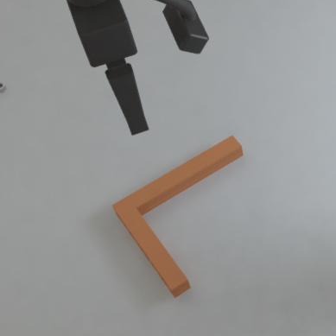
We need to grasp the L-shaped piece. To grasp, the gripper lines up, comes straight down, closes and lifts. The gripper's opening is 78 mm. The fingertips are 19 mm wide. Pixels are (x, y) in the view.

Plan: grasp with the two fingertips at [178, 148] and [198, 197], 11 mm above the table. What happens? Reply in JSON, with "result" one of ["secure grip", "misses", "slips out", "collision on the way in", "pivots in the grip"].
{"result": "secure grip"}
